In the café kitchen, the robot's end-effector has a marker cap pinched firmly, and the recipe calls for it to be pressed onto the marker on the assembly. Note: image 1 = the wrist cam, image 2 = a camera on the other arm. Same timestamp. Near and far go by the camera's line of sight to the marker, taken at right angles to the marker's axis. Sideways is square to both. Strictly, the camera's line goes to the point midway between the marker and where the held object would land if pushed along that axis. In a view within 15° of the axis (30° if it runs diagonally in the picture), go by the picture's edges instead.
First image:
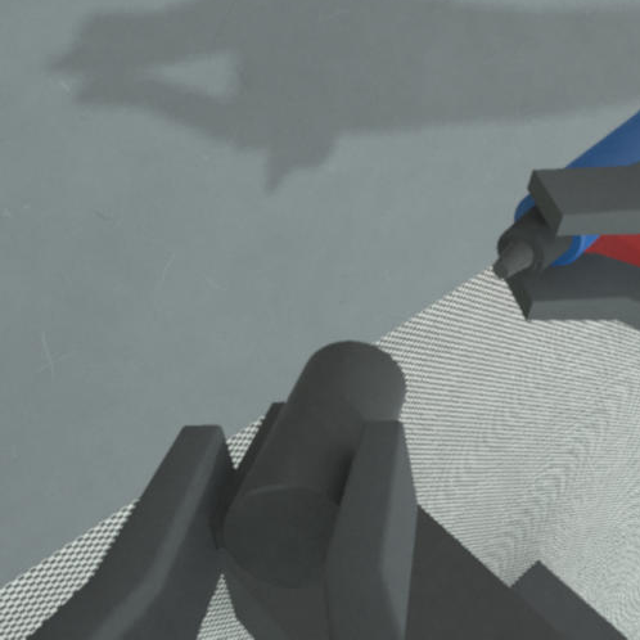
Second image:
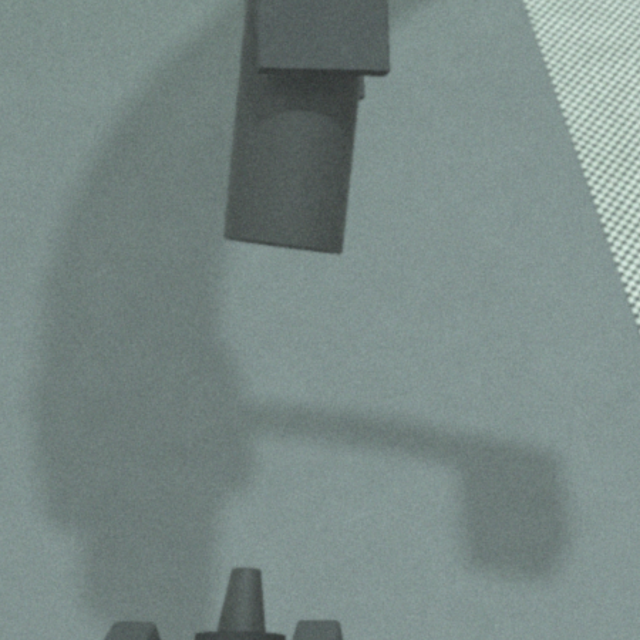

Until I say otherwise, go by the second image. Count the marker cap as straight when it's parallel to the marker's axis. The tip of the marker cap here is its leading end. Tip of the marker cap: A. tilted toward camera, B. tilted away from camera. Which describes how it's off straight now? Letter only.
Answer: B

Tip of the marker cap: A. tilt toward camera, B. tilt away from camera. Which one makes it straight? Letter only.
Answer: A

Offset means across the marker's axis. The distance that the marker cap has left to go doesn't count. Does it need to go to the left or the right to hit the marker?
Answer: left

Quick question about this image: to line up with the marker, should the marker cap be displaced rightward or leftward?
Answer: It should be displaced leftward.

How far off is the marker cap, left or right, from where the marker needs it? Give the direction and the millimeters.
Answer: 1.6 mm right
